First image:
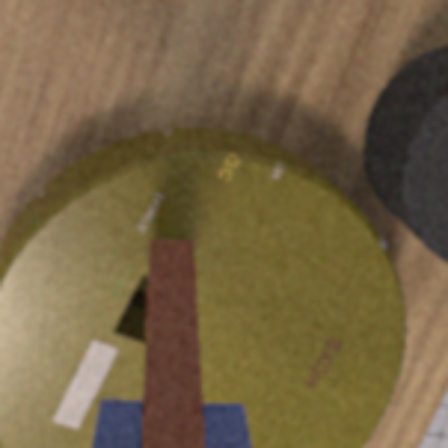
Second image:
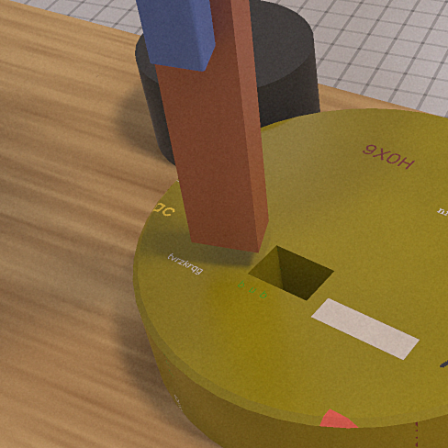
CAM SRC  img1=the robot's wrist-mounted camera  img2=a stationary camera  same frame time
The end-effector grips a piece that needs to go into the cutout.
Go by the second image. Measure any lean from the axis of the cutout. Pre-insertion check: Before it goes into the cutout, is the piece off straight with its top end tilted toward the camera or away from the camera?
Its top end is tilted 8° toward the camera.

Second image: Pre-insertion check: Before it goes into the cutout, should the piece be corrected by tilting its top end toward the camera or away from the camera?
Its top end should be tilted 8° away from the camera.

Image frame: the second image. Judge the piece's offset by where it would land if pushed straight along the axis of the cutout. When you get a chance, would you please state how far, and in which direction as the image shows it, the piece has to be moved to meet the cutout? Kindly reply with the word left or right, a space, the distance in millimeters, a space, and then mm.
right 11.9 mm

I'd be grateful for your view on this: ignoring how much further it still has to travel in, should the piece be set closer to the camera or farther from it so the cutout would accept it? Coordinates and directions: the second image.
closer

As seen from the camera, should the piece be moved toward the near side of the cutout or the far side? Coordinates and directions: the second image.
near

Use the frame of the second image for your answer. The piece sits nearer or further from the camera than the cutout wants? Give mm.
Further, 8.4 mm.

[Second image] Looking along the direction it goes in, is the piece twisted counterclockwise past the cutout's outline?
Yes.

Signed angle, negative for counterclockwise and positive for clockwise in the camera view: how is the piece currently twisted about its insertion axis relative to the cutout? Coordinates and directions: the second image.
-23°

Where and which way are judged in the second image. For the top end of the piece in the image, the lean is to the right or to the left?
right
